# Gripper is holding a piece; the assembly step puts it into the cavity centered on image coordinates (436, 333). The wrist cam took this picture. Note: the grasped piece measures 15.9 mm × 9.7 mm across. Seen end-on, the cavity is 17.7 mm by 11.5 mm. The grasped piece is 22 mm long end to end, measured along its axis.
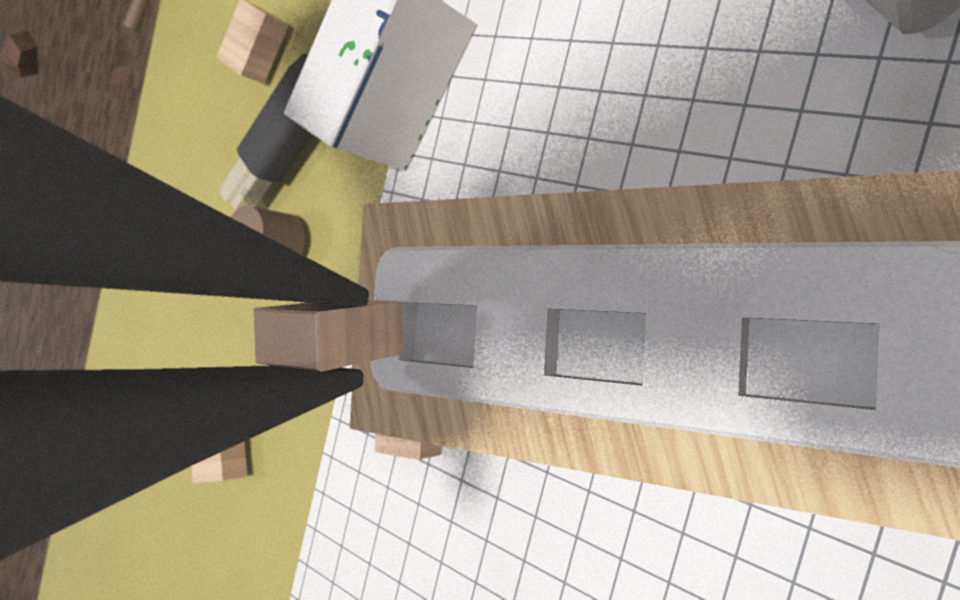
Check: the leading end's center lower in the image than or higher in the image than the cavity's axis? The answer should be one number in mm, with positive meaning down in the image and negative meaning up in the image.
-1.2

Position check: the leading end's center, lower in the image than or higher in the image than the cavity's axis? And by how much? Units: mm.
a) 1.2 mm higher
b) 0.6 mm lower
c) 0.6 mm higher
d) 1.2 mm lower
a

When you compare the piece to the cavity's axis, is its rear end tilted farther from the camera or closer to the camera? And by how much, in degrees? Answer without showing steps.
0°

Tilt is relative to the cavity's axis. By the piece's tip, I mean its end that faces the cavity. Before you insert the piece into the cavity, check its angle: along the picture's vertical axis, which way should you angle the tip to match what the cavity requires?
Down

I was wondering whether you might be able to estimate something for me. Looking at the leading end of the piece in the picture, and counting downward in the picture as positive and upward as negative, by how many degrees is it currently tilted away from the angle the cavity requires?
-7°

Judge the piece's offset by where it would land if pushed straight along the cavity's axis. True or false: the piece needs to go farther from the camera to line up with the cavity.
False

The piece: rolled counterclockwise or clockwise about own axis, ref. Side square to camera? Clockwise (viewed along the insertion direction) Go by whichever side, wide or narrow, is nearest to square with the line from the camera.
clockwise
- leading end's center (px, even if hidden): x=372, y=325
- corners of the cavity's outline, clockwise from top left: x=402, y=302, x=477, y=305, x=473, y=368, x=398, y=360
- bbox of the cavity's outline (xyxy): [398, 302, 477, 368]
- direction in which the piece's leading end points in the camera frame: [0.55, -0.07, 0.83]
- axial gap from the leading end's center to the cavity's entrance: 5.2 mm
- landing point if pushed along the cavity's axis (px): x=390, y=326
